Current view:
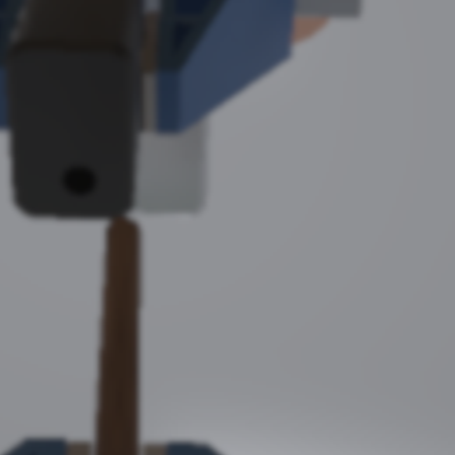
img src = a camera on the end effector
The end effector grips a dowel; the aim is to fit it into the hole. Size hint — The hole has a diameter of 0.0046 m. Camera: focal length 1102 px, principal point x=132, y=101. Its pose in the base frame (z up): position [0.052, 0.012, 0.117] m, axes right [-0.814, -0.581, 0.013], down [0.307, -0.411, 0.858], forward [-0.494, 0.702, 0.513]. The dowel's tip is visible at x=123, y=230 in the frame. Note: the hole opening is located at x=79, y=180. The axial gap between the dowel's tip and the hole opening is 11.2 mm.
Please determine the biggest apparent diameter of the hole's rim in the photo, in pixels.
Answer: 36 px
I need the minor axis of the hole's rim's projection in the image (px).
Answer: 30 px
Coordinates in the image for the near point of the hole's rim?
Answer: x=81, y=165
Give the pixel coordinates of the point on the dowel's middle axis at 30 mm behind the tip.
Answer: x=117, y=414
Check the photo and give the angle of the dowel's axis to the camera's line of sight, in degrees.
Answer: 35 degrees
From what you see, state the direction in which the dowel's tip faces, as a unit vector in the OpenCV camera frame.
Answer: [0.01, -0.48, 0.88]
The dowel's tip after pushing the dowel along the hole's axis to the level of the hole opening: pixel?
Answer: x=128, y=181
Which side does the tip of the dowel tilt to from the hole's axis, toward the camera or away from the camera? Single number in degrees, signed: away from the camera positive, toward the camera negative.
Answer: -1
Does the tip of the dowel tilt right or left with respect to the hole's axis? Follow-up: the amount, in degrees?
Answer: Left, 2 degrees
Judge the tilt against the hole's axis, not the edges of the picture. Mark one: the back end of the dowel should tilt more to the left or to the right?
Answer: left
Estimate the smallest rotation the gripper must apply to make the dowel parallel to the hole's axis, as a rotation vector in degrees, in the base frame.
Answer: [1, 1, 2]
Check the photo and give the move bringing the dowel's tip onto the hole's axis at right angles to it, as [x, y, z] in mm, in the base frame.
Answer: [4.9, 3.9, 0.0]
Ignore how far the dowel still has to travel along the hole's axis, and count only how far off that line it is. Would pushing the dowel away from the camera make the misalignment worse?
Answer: No
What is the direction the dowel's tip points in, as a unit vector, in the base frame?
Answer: [-0.59, 0.81, 0.04]
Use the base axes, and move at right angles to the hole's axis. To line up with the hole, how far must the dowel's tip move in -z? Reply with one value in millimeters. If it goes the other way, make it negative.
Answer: 0.0
